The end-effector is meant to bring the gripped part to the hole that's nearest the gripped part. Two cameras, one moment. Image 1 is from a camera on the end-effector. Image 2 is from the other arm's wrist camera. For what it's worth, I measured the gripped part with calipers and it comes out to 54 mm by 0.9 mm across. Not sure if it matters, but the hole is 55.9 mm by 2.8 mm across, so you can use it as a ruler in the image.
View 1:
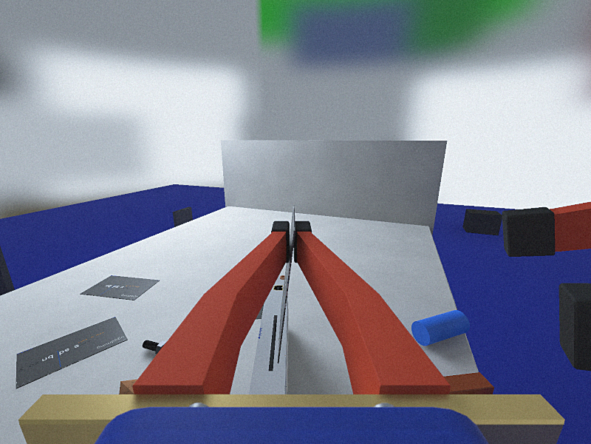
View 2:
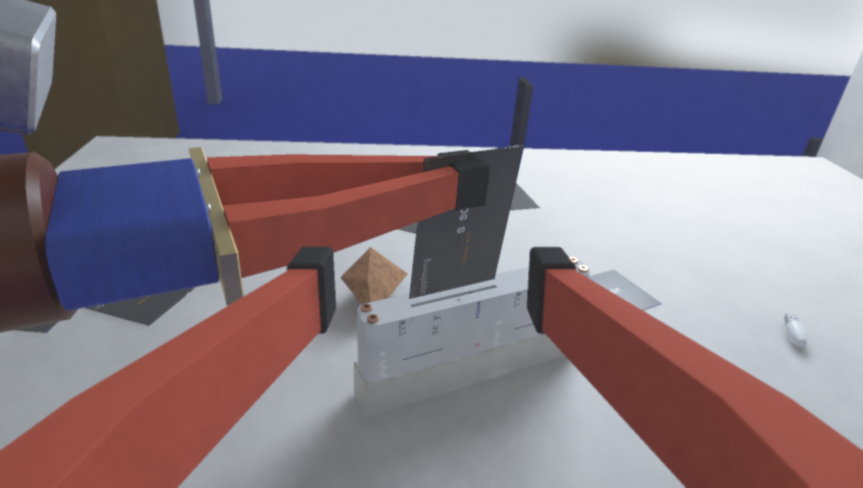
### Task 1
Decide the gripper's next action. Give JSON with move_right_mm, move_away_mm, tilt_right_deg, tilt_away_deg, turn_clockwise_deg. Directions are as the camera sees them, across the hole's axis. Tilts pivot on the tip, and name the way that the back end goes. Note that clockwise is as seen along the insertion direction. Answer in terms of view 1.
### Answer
{"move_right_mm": -4.7, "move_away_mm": 5.0, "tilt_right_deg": -7, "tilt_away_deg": 1, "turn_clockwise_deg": 0}
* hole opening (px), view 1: (273, 339)
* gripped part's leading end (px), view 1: (279, 332)
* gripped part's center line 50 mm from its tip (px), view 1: (287, 268)
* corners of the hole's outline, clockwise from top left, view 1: (274, 315), (277, 315), (272, 370), (268, 370)
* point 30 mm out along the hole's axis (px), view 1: (272, 303)
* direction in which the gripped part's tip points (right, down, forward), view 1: [-0.11, 0.95, 0.29]
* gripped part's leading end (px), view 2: (453, 288)
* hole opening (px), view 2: (455, 295)
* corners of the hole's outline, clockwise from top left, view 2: (410, 304), (495, 284), (497, 287), (412, 307)
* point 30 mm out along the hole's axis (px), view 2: (459, 251)
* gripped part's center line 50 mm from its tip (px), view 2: (465, 214)
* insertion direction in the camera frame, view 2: [-0.06, 0.86, 0.50]
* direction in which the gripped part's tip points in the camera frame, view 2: [-0.10, 0.80, 0.59]
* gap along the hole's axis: 9 mm
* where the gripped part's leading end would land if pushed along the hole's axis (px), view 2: (451, 302)
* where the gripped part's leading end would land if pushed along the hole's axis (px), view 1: (280, 344)

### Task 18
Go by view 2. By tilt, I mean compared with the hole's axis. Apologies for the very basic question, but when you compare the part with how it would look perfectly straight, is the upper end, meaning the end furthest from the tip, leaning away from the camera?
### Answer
No

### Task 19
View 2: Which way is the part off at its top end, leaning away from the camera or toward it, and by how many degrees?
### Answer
Toward the camera, 6°
